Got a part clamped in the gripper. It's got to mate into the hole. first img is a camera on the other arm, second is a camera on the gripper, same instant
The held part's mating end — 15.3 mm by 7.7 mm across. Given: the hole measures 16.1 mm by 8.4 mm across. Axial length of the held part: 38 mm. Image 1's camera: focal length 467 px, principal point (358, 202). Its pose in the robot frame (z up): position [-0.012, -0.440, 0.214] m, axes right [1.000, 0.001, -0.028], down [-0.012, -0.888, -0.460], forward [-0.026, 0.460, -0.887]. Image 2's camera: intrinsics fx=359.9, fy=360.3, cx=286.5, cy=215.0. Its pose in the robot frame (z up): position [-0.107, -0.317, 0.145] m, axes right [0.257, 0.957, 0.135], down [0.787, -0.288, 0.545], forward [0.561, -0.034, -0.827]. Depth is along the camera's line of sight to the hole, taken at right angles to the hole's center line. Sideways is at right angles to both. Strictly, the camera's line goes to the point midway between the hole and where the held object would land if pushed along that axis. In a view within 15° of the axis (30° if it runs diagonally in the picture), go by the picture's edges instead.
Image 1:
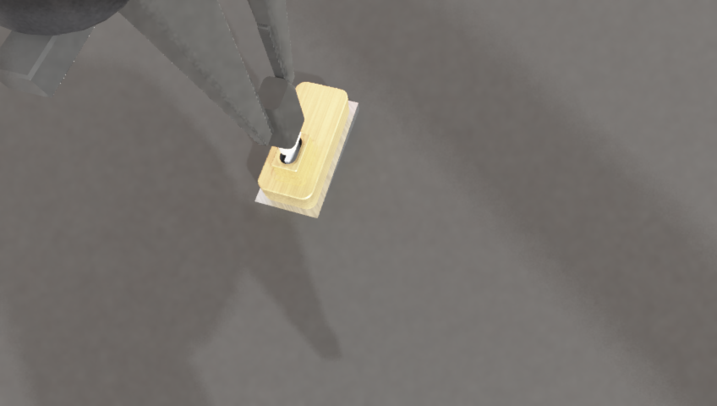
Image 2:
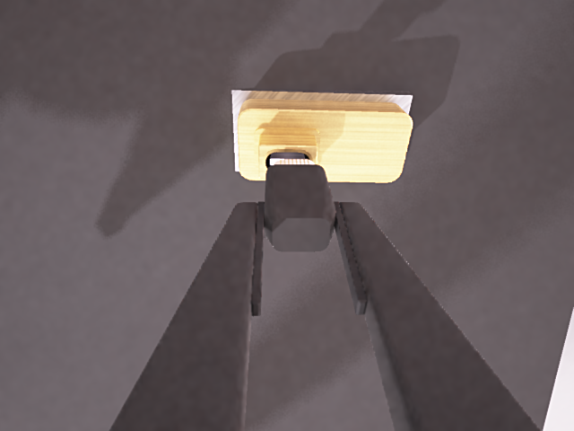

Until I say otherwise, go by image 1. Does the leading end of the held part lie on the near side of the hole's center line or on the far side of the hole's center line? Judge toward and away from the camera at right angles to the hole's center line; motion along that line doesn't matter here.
Far side

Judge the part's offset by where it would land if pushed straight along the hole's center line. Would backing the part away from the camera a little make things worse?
Yes

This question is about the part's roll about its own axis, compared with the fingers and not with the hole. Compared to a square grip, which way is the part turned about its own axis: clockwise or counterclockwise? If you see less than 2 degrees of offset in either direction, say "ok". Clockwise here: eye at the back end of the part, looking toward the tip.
ok

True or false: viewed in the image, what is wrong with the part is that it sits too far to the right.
True

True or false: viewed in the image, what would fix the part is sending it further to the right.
False

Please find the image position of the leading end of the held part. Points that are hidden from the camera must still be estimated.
(290, 140)

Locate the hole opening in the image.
(290, 149)

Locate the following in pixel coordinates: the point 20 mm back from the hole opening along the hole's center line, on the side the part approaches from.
(282, 127)

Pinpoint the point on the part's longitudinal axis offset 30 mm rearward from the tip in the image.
(276, 104)

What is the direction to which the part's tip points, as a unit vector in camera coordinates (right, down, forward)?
[0.06, 0.37, 0.93]

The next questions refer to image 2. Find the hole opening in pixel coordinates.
(287, 163)

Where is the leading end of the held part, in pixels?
(293, 169)

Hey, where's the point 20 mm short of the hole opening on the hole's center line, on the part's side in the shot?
(289, 190)

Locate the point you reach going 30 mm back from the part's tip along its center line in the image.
(299, 217)

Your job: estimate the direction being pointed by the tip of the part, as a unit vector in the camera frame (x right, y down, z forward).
[-0.03, -0.55, 0.84]

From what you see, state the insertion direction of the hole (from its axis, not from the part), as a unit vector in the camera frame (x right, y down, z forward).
[-0.03, -0.55, 0.84]

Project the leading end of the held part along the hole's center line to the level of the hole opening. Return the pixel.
(293, 163)

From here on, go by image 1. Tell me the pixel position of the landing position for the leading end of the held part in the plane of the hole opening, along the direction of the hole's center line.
(292, 145)
